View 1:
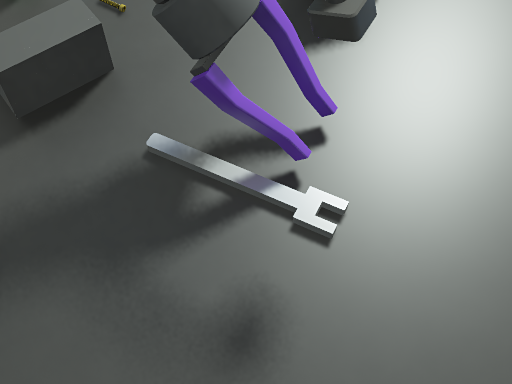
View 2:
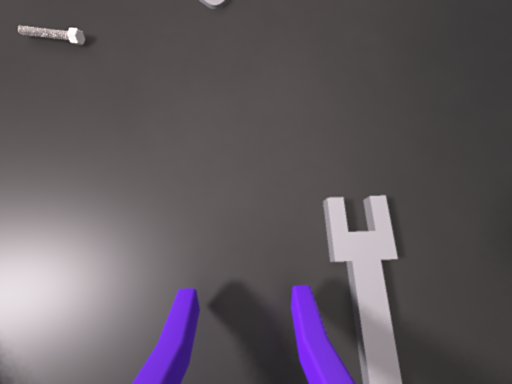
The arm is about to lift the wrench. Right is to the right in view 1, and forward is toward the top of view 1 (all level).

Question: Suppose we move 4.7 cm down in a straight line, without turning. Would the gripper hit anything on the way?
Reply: Yes
